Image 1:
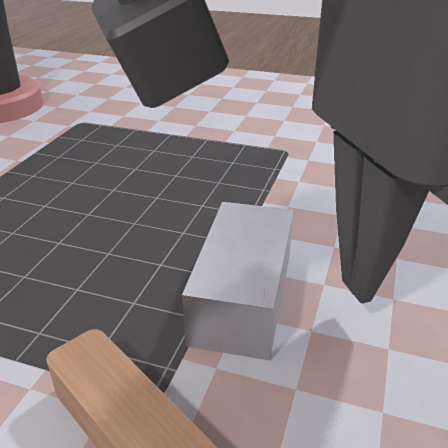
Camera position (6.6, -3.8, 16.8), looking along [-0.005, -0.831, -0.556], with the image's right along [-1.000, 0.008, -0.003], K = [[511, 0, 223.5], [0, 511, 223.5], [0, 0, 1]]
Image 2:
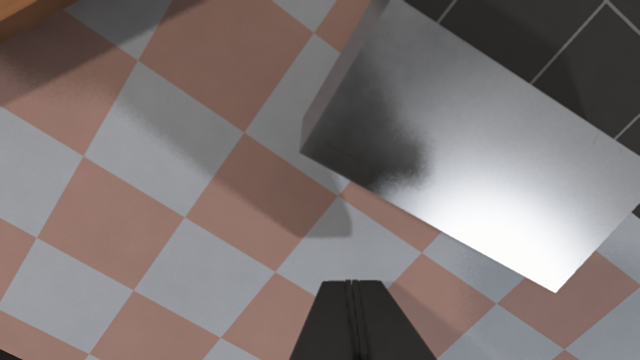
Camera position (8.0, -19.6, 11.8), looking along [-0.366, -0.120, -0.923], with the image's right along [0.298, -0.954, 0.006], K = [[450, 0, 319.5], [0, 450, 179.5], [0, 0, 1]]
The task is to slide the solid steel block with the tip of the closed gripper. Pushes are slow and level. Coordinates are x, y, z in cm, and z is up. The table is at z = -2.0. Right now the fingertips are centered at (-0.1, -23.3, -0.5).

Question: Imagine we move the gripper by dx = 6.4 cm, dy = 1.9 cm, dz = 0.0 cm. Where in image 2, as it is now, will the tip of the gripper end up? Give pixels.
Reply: (362, 79)

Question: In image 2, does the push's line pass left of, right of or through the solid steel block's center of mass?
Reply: Left of it

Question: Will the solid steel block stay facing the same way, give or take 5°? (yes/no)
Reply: no
